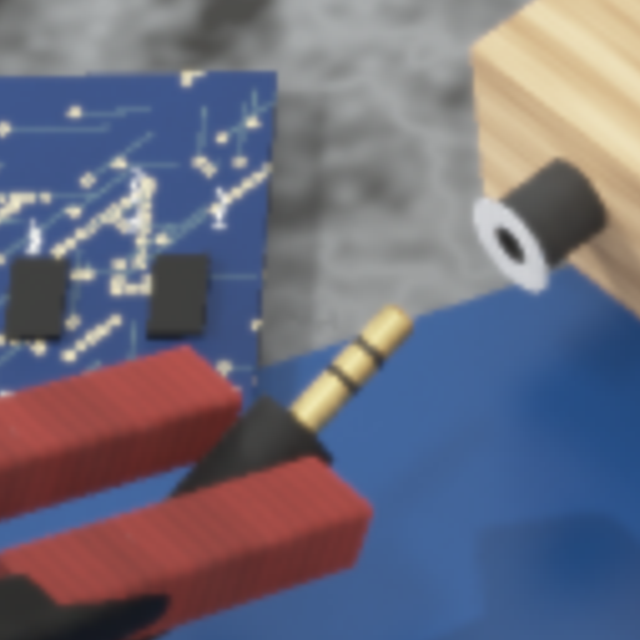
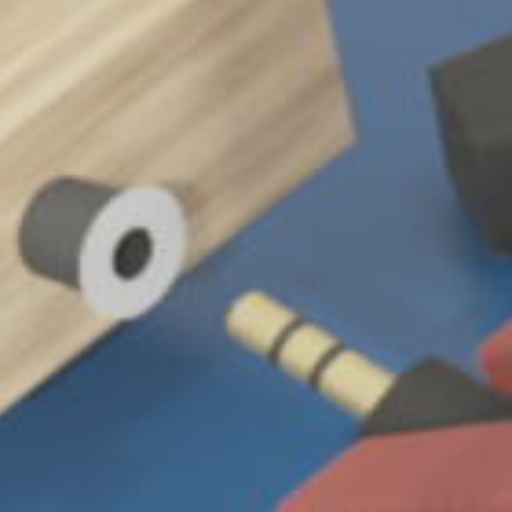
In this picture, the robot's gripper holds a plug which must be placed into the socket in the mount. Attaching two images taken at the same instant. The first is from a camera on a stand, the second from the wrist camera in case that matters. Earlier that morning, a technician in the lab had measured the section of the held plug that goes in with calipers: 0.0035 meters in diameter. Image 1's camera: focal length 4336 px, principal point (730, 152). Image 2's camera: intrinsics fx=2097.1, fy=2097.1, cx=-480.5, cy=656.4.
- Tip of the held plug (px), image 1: (404, 314)
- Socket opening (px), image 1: (510, 245)
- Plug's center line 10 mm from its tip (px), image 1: (328, 394)
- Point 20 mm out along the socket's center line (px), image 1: (347, 366)
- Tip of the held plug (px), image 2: (239, 311)
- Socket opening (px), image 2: (132, 253)
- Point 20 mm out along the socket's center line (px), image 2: (335, 326)
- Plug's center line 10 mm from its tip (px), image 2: (352, 383)
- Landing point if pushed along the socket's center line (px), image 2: (122, 267)
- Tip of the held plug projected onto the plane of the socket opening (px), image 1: (502, 241)

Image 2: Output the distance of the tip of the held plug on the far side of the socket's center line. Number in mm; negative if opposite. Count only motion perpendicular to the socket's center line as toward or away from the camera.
0

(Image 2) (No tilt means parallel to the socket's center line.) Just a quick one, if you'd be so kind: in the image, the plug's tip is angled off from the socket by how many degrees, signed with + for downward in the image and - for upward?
-11°

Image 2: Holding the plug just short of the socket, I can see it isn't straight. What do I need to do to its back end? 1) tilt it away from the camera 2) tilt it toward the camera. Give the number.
2

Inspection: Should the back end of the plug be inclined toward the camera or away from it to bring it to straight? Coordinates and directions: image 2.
The back end should be inclined 14° toward the camera.

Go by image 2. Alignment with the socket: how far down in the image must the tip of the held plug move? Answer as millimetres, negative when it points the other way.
-1

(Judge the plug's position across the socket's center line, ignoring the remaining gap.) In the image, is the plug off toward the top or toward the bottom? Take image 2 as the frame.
Bottom

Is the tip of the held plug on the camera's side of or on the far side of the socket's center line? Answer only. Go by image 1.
Far side

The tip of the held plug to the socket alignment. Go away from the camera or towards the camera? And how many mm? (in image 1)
1 mm towards
